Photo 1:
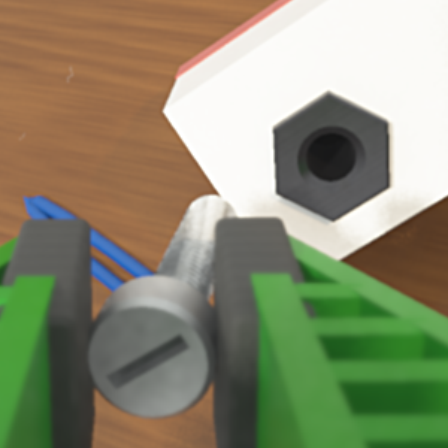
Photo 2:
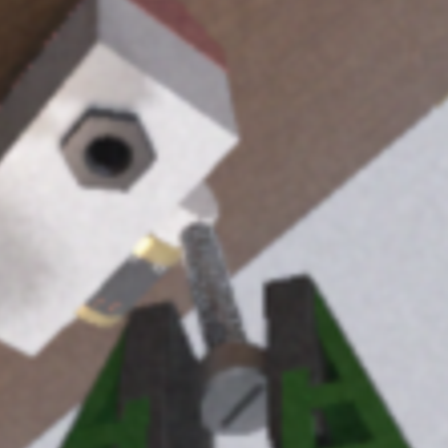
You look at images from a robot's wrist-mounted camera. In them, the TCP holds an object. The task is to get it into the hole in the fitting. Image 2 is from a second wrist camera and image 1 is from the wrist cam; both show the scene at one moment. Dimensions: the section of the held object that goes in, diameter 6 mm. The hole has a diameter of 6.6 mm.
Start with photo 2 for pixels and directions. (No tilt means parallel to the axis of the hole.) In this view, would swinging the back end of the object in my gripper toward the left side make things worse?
No
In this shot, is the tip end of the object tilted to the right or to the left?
It's tilted to the left.
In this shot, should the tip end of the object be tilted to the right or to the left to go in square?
It should be tilted to the right.
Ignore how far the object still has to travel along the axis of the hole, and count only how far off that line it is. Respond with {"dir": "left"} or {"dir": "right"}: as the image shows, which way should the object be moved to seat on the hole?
{"dir": "left"}
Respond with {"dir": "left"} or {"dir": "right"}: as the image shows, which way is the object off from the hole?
{"dir": "right"}
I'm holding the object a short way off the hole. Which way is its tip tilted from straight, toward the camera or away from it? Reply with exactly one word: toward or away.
away
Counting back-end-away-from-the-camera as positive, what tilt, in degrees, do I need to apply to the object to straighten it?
4 degrees
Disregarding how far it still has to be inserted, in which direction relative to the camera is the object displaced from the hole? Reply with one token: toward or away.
toward
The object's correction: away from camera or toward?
Away from the camera.
